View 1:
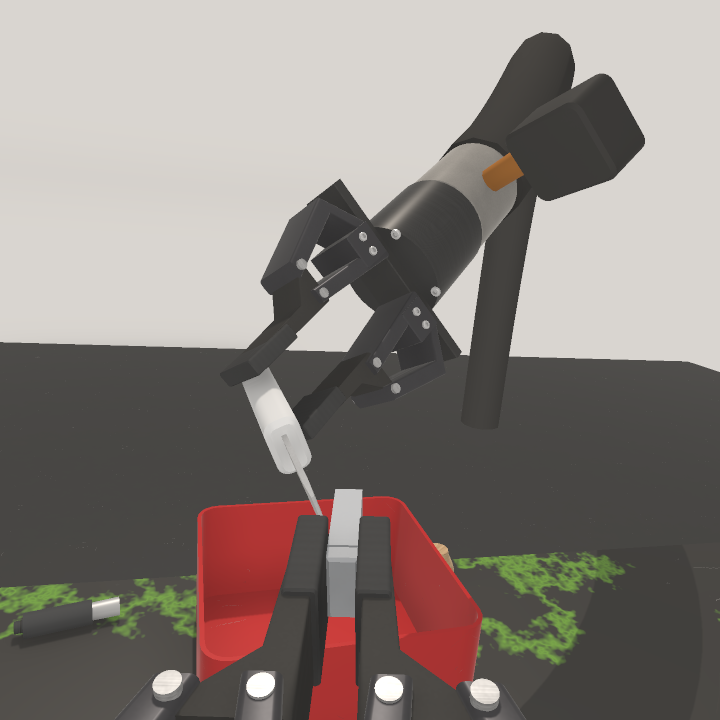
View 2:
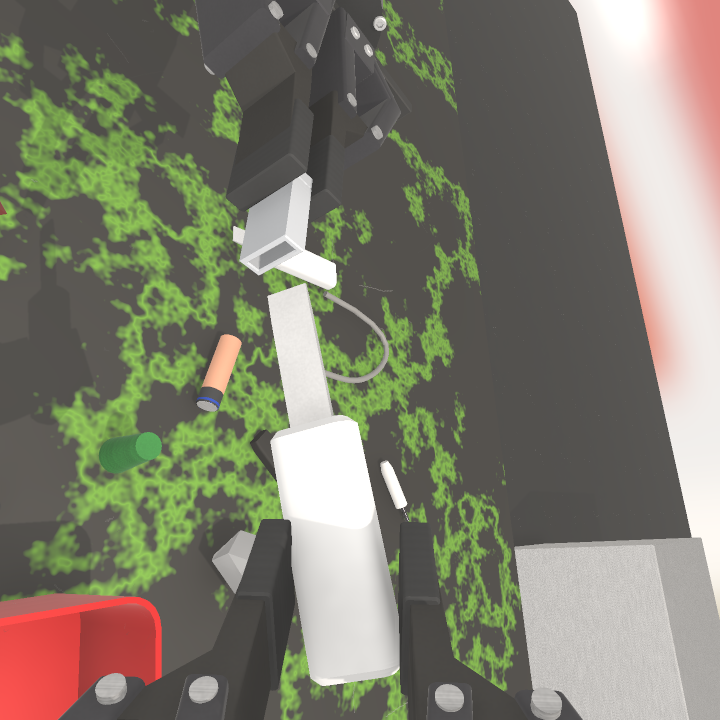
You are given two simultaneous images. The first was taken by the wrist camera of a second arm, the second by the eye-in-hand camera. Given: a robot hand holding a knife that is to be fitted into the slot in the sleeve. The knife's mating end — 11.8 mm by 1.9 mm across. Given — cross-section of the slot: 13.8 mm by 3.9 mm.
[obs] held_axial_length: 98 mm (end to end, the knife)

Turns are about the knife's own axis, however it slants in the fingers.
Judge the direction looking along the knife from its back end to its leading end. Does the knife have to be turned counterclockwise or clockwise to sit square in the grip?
clockwise
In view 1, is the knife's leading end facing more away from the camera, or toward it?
toward
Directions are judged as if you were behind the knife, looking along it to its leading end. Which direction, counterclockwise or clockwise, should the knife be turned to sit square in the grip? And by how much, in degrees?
17 degrees clockwise
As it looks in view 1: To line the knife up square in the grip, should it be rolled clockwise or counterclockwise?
counterclockwise
